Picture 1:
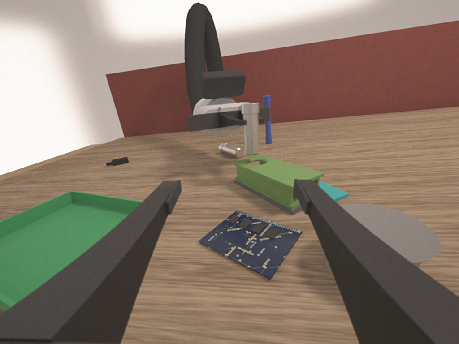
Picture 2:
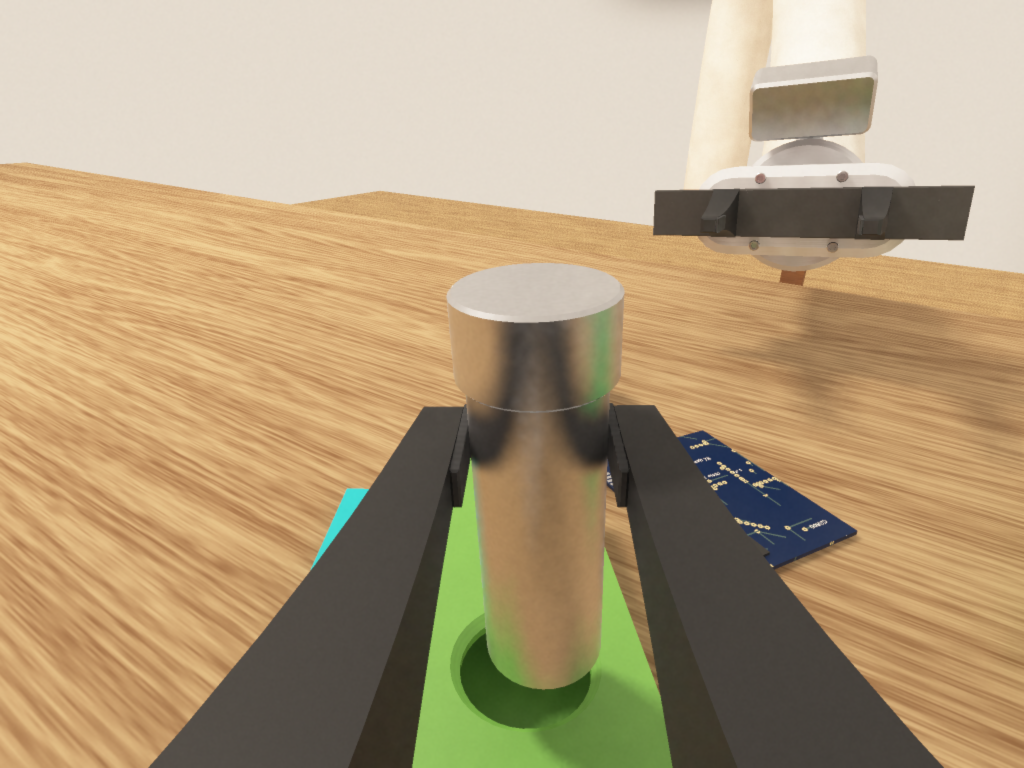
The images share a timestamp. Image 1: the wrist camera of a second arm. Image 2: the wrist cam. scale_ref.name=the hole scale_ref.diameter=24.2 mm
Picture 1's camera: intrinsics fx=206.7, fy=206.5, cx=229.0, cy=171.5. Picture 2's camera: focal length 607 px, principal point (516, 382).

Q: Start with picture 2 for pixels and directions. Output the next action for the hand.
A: Swing the gripped object's rear end 3° to the right, pivoting on its leading end. Move the gripped object 3 mm to the left and 5 mm away from the viewer. Then push it straight in.
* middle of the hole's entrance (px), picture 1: (256, 161)
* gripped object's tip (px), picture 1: (252, 153)
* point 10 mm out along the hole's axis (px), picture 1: (256, 154)
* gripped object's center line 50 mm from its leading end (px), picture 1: (250, 114)
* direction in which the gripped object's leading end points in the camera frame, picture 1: [0.07, 0.95, 0.32]
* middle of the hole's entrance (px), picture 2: (525, 660)
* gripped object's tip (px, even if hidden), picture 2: (544, 646)
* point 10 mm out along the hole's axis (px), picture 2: (527, 620)
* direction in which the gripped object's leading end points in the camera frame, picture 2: [0.04, 0.89, 0.45]
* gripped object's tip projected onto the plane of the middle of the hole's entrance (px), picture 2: (541, 688)
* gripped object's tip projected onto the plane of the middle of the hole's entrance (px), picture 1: (252, 161)
